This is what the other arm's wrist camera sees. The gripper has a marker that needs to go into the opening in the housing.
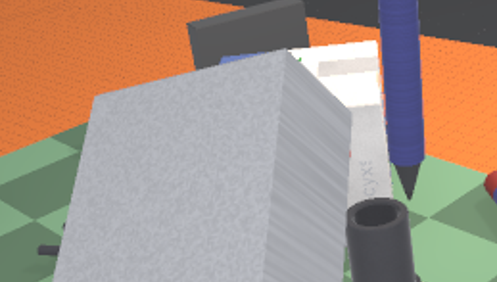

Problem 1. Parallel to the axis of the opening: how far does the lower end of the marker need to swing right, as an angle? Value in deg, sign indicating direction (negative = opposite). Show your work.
Lower end at [409, 199]
50 mm back along its center line: [401, 67]
If it were straight, that would be at [394, 63]
The difference has a component of 6.3 px right
At about 3.1 px/mm, that's 6.3 / 3.1 = 2.0 mm
Its top leans asin(2.0 / 50) = 2° that way, so its lower end points left
Final answer: 2

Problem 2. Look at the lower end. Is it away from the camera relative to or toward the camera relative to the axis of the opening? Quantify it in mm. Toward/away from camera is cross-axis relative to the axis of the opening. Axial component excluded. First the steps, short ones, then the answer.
Lower end at [409, 199], opening at [375, 213]
Gap along the axis ≈ 3.5 mm
Pushed straight in, it lands at [410, 208]
Its miss has a component of 0.7 px away from the camera
Scale that way ≈ 1.45 px/mm
Offset = 0.7 / 1.45 = 0.5 mm
Final answer: away, 0.5 mm

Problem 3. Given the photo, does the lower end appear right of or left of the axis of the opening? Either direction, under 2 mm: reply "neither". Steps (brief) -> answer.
Lower end at [409, 199], opening at [375, 213]
Gap along the axis ≈ 3.5 mm
Pushed straight in, it lands at [410, 208]
Its miss has a component of 35.2 px right
Scale that way ≈ 2.92 px/mm
Offset = 35.2 / 2.92 = 12.1 mm
Final answer: right

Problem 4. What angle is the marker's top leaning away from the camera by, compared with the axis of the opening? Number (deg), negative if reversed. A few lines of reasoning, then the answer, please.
If it were straight, the marker would be seen about 61° from end-on
It's seen about 57° from end-on
Its top leans 61 - 57 = 4° toward the camera, so its lower end points away from the camera
Final answer: -4
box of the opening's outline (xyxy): [353, 201, 397, 225]
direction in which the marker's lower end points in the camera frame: [0.04, 0.91, 0.42]
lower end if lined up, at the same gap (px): [374, 204]
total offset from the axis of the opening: 12.1 mm
